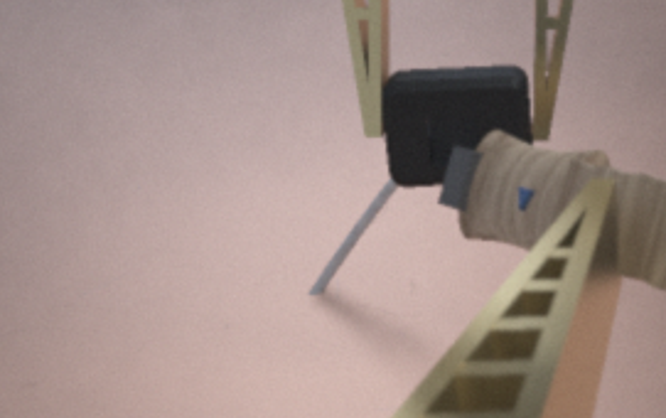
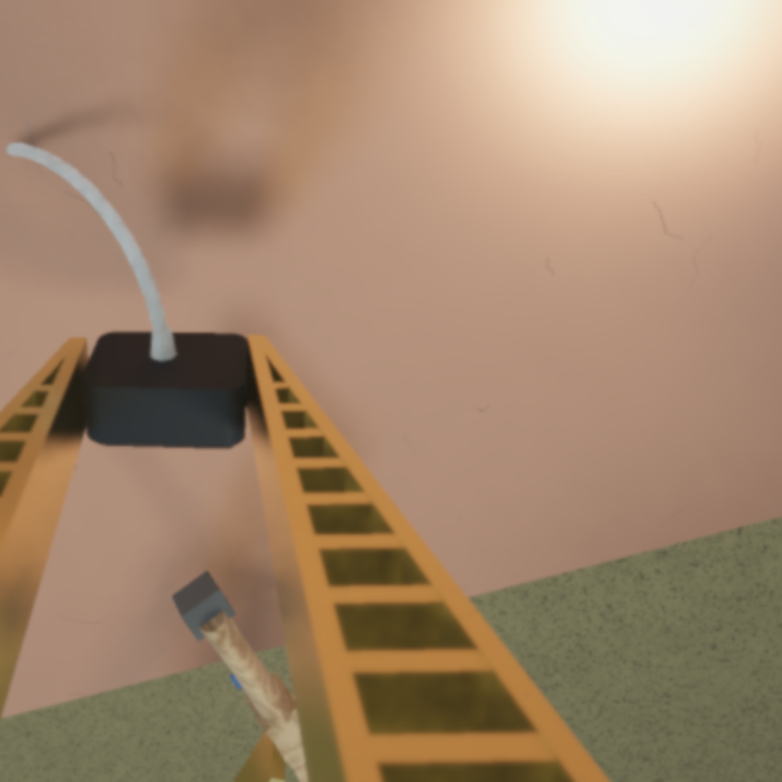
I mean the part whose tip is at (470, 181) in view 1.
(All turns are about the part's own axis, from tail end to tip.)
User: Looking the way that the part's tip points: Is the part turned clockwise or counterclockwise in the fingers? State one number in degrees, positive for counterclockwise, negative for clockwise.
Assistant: -22
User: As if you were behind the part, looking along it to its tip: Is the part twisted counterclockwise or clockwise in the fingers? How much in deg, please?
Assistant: 22° clockwise
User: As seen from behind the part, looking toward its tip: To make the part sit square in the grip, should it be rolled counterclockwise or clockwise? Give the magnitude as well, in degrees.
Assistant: 22° counterclockwise
